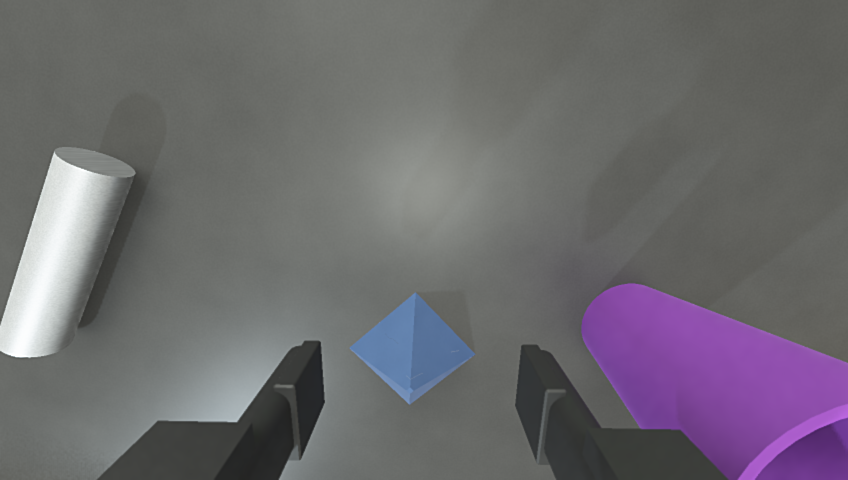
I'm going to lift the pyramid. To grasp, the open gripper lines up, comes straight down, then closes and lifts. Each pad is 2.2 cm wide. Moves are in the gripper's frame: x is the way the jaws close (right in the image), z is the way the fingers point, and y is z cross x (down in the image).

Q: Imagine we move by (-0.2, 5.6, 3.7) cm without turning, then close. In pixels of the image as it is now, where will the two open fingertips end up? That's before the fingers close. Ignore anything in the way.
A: (348, 421) and (482, 423)

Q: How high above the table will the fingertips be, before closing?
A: 0.7 cm

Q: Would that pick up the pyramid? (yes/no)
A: no

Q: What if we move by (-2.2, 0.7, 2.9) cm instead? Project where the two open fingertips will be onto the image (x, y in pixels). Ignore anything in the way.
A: (295, 343) and (447, 346)
